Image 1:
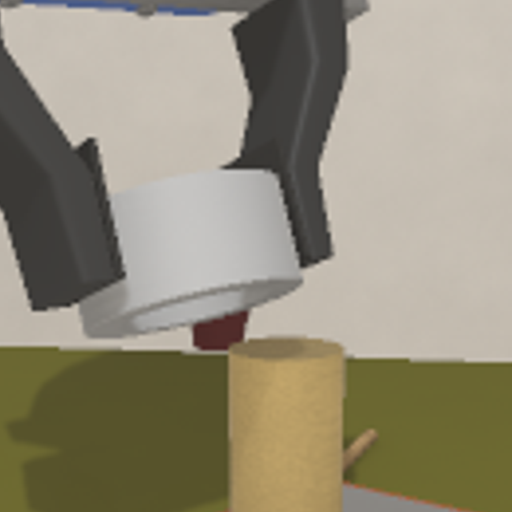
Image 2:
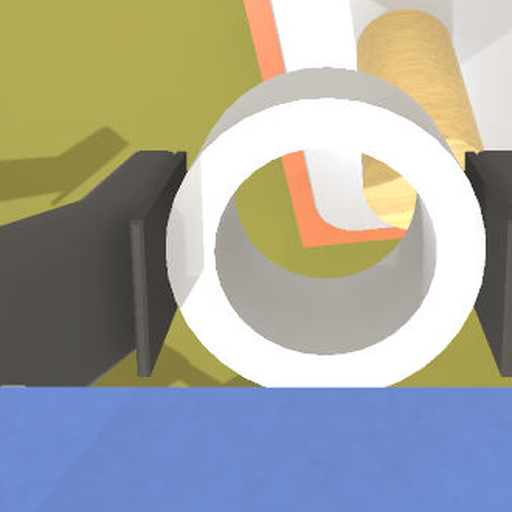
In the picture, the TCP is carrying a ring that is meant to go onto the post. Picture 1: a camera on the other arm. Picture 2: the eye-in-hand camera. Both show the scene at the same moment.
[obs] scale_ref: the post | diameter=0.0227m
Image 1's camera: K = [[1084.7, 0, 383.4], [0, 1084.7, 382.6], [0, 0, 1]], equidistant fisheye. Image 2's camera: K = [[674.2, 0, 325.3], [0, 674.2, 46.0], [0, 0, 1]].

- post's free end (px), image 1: (286, 348)
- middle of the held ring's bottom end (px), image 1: (194, 310)
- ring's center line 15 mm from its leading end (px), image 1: (176, 233)
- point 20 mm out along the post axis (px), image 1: (286, 245)
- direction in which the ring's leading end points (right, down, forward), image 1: [0.25, 0.97, -0.02]
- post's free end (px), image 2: (427, 185)
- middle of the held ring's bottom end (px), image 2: (325, 194)
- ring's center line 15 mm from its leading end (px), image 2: (325, 235)
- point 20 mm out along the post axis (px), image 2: (442, 276)
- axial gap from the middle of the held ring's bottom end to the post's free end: 8.8 mm
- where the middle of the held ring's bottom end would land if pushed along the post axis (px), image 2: (326, 158)
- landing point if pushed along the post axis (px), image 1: (195, 356)
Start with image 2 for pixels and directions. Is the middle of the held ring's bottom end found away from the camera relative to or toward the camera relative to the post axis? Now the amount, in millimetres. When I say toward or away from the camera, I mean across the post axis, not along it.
7.8 mm toward
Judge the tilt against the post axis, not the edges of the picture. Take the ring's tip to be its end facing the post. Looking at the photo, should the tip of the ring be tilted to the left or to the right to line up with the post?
To the right.
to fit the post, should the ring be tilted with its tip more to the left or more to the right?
right
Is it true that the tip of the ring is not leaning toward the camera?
Yes
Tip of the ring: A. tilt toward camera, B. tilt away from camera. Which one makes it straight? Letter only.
A
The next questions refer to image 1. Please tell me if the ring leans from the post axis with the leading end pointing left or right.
right
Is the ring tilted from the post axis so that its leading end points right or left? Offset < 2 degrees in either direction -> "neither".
right
